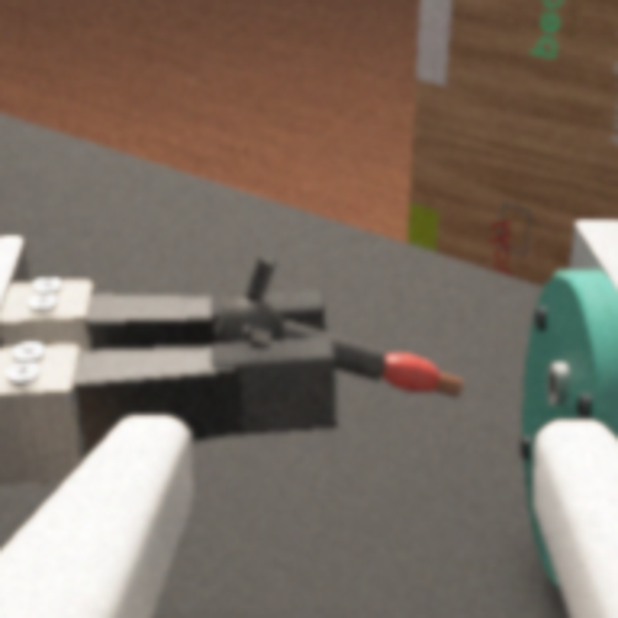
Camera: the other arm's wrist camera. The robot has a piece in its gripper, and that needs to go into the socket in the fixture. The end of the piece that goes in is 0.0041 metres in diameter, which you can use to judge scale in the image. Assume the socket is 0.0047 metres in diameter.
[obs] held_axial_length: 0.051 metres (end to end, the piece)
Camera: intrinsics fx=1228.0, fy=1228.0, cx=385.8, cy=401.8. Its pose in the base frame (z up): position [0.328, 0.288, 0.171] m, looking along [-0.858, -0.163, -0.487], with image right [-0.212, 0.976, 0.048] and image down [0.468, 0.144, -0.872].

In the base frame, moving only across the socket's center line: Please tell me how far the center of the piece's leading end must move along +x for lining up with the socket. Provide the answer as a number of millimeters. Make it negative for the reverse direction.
-2.5
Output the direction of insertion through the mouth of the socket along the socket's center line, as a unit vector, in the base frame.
[-0.31, 0.95, 0.00]
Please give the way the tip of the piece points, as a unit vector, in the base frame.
[-0.29, 0.91, -0.31]
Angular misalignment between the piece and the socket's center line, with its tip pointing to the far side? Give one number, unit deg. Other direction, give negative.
9
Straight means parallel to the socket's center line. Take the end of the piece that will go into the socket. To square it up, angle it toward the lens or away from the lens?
Toward the lens
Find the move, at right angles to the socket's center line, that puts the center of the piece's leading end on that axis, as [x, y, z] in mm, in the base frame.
[-2.5, -0.8, -0.5]
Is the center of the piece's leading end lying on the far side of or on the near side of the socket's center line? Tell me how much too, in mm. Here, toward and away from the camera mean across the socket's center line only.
Hard to tell from this view: probably between 6.0 mm to the near side and 6.0 mm to the far side. A closer look or another angle would help.
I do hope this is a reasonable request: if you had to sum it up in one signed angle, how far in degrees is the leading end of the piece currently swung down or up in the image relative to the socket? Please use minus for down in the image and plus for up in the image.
-16°
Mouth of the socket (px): [552, 384]
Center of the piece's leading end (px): [459, 388]
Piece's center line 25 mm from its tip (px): [345, 355]
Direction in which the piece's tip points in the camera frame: [0.93, 0.26, 0.25]
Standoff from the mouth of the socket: 20.1 mm
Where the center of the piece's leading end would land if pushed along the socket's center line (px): [555, 388]
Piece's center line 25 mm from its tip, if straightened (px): [338, 389]
